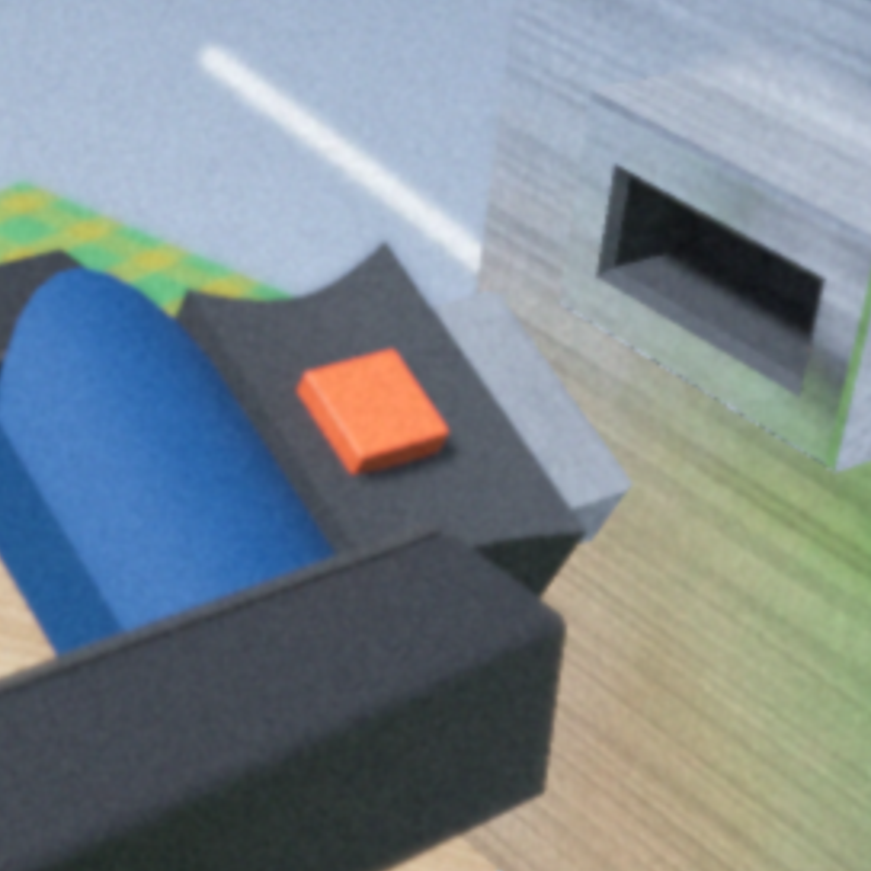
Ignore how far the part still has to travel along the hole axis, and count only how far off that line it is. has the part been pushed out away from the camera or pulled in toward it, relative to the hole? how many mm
pushed out away from the camera, 3.9 mm

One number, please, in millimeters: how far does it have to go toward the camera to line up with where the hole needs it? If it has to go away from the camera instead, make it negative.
+3.9 mm

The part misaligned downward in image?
Yes

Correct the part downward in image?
No

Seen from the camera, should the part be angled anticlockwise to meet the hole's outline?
Yes

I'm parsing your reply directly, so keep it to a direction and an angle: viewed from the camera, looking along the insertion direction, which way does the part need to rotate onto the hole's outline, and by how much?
counterclockwise 25°

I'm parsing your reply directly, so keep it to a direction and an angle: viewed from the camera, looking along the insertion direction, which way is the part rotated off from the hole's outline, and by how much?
clockwise 25°

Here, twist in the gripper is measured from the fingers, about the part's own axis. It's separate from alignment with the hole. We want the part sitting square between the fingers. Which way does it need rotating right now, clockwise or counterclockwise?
It needs rotating counterclockwise, by 25°.

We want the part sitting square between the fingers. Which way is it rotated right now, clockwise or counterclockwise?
Right now it's rotated clockwise, by 25°.
